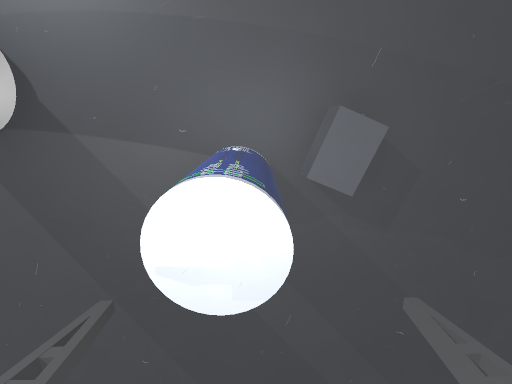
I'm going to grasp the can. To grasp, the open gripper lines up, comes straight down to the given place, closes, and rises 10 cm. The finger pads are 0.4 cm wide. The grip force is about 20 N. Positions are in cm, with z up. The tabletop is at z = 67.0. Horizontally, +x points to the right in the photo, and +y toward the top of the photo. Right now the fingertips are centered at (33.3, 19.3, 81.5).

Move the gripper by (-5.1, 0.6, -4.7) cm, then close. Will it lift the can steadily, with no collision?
No.

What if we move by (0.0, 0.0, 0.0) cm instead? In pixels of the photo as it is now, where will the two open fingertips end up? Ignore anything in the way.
(115, 305) and (404, 302)
